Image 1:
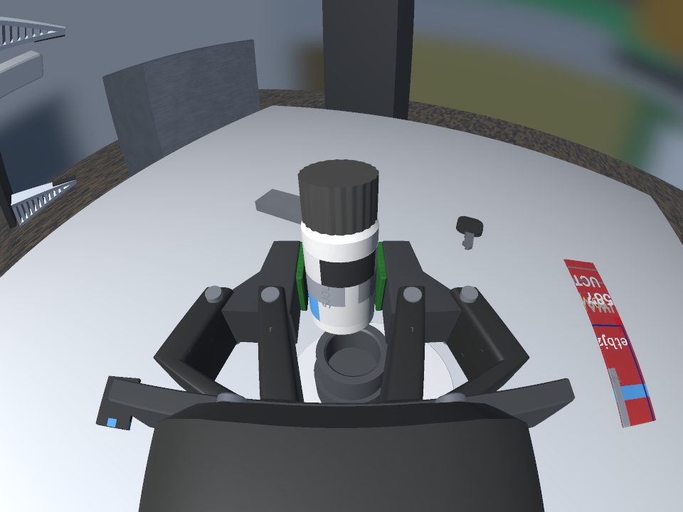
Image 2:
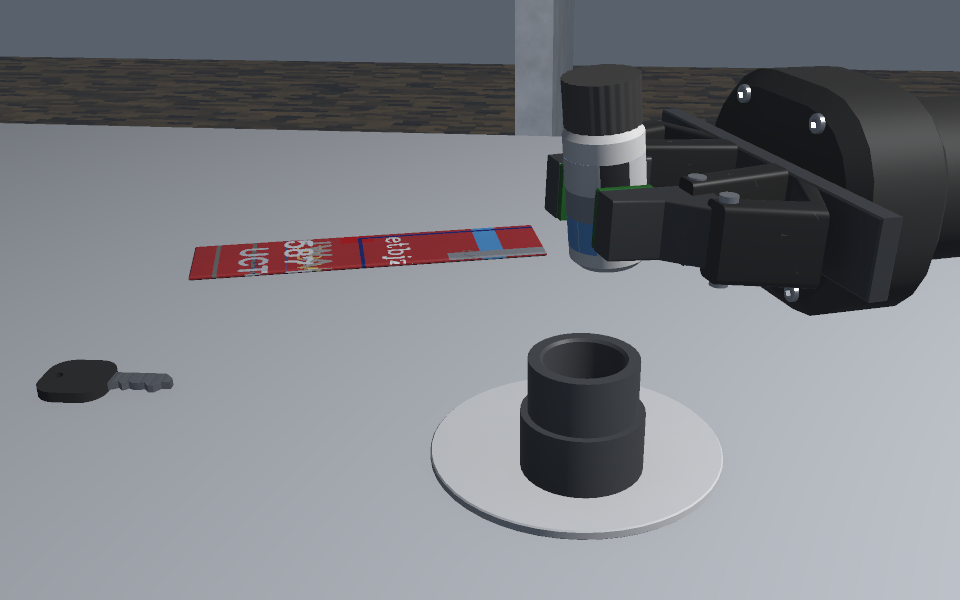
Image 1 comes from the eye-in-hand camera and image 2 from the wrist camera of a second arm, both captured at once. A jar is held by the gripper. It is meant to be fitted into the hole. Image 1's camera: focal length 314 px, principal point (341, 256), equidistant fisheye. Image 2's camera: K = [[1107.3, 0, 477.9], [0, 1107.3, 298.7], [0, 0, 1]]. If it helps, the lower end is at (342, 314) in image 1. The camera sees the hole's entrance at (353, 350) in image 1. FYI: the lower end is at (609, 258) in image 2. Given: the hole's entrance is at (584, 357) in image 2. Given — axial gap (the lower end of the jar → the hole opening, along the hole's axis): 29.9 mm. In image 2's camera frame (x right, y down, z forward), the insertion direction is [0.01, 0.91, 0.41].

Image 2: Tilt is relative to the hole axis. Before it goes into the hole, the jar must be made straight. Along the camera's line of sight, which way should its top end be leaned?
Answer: Away from the camera
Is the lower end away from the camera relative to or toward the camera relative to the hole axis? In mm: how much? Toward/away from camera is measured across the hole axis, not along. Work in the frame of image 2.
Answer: 2.0 mm toward
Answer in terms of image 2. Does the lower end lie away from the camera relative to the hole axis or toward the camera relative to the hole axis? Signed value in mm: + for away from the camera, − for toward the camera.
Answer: -2.0
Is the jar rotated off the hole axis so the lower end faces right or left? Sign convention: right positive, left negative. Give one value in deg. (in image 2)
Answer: 4
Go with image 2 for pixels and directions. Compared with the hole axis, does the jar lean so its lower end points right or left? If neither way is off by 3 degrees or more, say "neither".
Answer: Right
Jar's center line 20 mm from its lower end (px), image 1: (341, 266)
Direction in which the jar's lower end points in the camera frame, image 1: [0.02, 0.81, 0.59]
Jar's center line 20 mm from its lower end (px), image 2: (605, 186)
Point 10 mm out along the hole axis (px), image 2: (585, 324)
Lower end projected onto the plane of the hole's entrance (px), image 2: (605, 361)
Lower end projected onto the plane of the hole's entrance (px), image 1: (343, 360)
